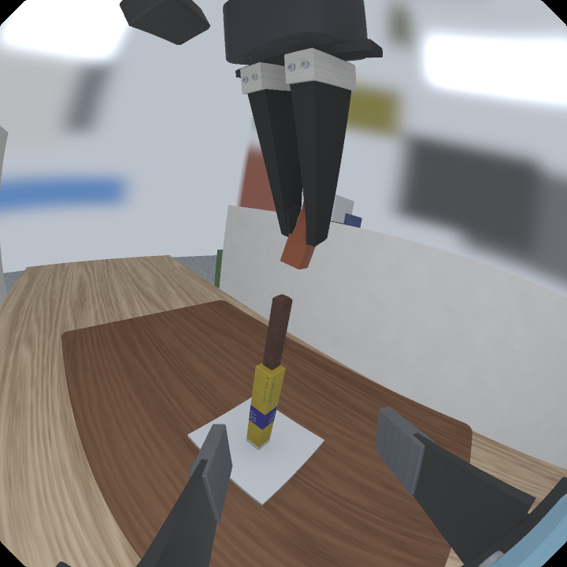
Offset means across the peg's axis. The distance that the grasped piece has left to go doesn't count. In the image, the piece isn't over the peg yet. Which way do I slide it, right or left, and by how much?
Left, 3.6 mm
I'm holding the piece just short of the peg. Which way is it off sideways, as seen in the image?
Right.
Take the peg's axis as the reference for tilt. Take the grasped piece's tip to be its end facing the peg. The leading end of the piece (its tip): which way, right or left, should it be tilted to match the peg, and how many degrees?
Right, 9°
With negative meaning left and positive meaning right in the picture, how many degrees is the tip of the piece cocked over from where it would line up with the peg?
-9°
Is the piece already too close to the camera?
No
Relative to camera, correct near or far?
Near
